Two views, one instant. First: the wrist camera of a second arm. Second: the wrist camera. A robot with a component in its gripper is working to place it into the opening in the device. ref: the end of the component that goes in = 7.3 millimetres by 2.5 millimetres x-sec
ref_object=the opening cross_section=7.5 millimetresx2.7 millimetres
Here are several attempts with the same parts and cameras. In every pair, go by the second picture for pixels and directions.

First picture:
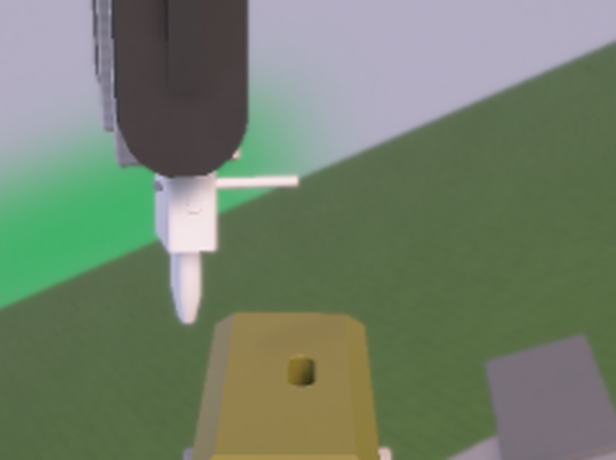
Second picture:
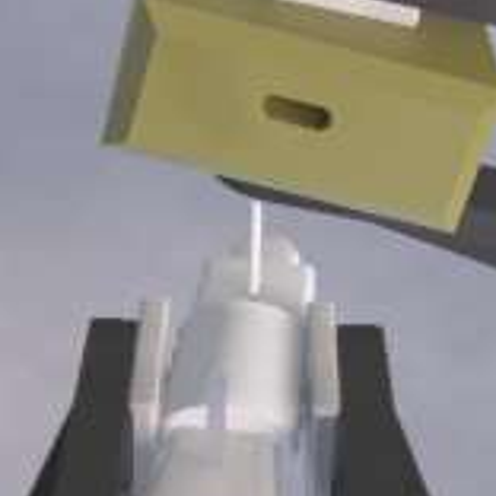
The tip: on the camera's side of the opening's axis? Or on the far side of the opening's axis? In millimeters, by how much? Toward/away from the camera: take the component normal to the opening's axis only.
far side, 11.6 mm

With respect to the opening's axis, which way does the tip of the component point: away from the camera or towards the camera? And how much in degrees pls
away, 2°

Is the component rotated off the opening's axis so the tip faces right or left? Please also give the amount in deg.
right, 6°

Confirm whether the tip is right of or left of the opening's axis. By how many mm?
left, 3.2 mm

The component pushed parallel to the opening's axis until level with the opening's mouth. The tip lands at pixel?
(267, 212)

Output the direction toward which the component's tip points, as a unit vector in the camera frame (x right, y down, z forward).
[0.08, -0.35, 0.93]

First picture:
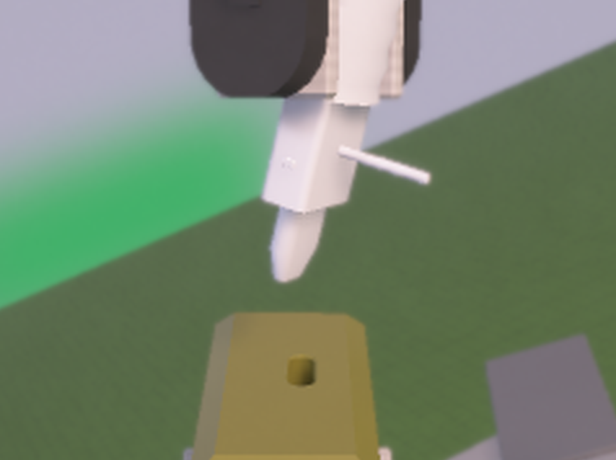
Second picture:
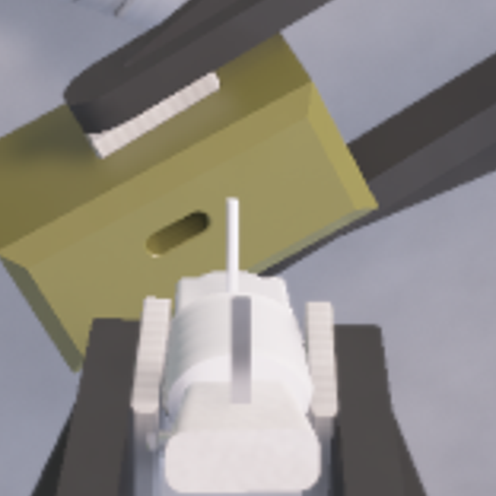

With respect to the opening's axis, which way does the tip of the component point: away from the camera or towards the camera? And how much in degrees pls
away, 12°

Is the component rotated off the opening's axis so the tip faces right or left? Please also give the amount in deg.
right, 5°

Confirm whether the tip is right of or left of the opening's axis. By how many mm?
right, 3.6 mm

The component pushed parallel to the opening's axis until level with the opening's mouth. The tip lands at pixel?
(211, 230)

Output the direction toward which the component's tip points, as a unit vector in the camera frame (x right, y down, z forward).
[-0.07, -0.13, 0.99]

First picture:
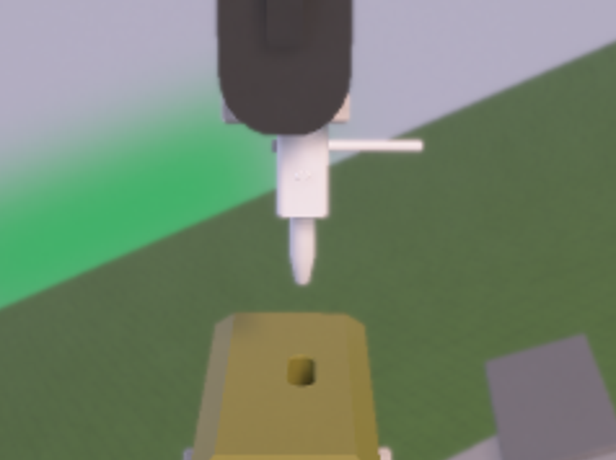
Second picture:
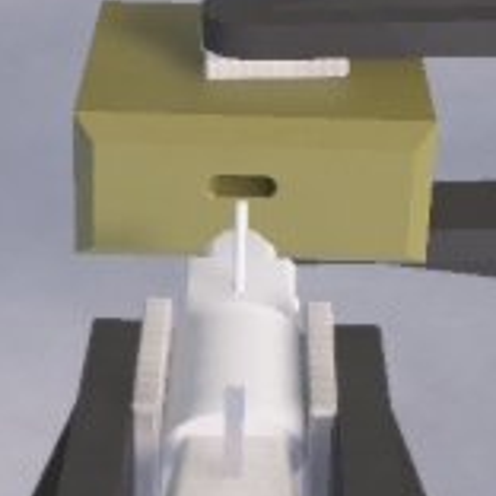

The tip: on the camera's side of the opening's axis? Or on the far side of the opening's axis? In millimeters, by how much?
0.0 mm

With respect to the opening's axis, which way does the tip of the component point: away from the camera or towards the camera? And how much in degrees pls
0°

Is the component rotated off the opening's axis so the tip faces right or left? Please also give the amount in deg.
0°

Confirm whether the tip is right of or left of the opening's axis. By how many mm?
0.0 mm

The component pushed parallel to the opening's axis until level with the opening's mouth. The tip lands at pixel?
(241, 187)

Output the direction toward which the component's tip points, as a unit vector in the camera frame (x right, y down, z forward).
[-0.02, -0.39, 0.92]

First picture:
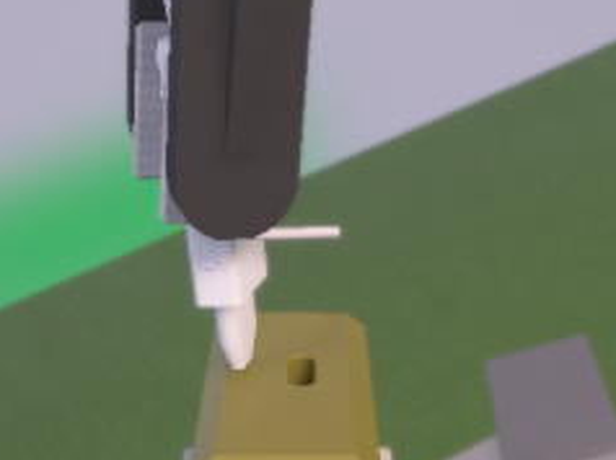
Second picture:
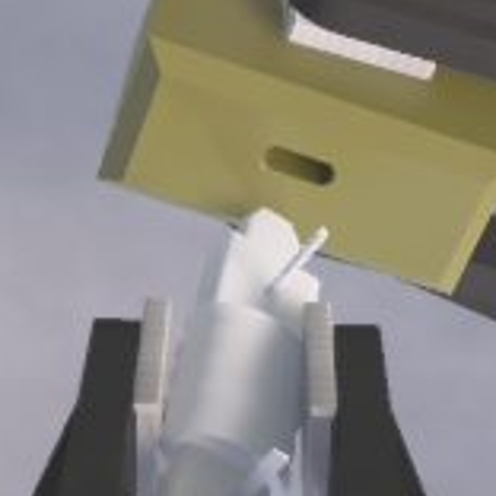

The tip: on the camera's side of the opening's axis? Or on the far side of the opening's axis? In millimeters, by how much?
far side, 6.0 mm

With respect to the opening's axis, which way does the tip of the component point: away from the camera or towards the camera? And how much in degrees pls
towards, 5°

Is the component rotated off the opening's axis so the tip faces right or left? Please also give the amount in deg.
right, 5°

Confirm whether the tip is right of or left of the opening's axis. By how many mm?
left, 2.0 mm

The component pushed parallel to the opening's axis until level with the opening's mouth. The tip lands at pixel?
(274, 215)

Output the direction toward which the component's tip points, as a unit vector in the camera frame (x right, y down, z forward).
[0.11, -0.50, 0.86]

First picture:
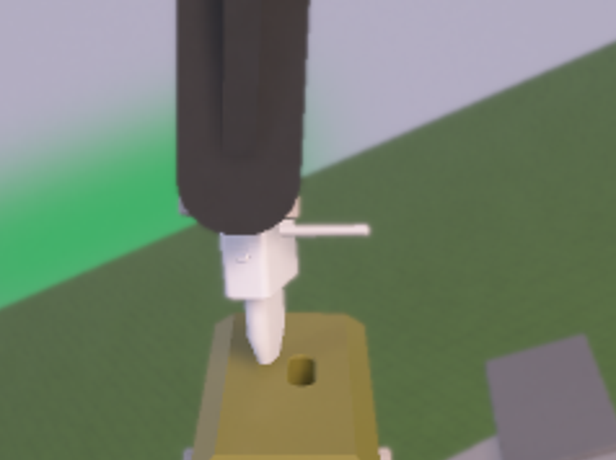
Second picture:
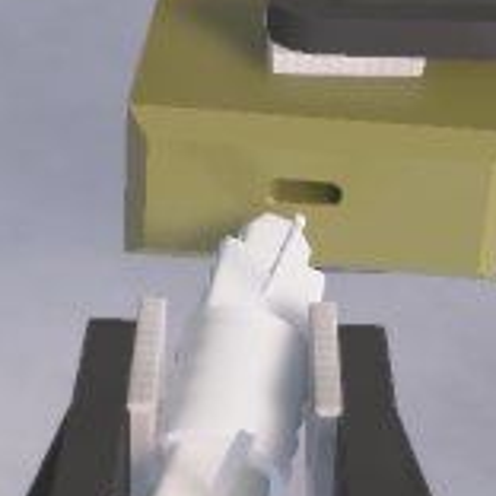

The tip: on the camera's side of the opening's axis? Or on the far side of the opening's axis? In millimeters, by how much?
far side, 3.5 mm

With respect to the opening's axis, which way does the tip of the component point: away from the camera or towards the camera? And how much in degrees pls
towards, 5°

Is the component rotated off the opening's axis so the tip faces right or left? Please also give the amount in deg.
right, 6°

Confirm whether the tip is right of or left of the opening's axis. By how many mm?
left, 2.2 mm

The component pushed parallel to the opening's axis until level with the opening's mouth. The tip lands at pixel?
(280, 221)

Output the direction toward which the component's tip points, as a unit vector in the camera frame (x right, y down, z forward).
[0.14, -0.48, 0.87]

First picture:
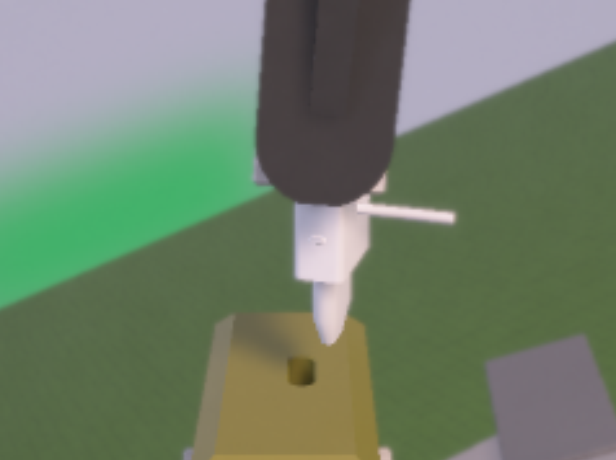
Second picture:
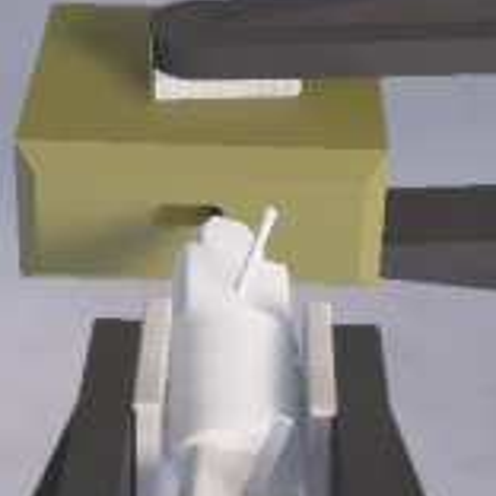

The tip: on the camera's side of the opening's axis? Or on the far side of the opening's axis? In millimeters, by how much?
camera's side, 3.2 mm

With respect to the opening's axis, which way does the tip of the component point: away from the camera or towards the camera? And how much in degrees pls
0°

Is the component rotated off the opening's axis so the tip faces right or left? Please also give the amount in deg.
left, 3°

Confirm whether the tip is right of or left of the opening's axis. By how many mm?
right, 4.1 mm

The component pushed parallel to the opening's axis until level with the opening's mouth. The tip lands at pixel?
(228, 193)

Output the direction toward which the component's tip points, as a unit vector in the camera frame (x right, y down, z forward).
[-0.07, -0.46, 0.89]
